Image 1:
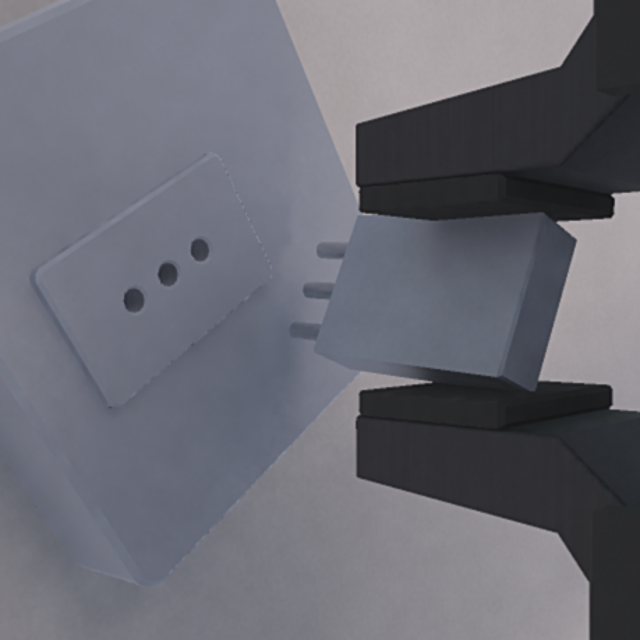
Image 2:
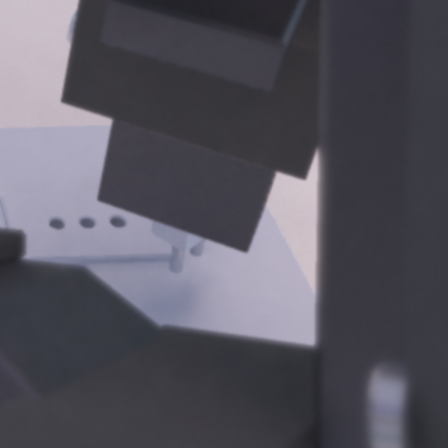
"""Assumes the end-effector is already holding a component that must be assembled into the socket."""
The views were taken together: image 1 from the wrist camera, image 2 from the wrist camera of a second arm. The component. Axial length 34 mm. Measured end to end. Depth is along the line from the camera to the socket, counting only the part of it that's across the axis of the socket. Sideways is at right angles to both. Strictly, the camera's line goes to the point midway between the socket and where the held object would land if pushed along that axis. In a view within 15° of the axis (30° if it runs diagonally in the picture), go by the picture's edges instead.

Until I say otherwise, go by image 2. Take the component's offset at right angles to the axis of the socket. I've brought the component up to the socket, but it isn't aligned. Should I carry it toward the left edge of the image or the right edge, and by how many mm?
The left edge, 17 mm
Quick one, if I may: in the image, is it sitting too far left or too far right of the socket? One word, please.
right
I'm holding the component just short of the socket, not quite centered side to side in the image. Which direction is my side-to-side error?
Rightward.
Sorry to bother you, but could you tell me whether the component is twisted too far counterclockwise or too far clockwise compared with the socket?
Counterclockwise
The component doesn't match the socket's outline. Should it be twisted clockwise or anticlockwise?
clockwise
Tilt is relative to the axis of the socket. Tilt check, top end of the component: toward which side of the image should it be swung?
Right
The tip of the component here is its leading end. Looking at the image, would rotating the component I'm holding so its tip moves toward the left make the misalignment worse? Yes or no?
No
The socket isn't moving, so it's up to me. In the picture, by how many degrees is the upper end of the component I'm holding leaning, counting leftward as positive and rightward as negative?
6°
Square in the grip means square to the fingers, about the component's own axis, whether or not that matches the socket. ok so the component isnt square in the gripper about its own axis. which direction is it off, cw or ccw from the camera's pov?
cw
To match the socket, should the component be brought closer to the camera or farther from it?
Farther
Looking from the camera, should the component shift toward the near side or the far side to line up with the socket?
Far side
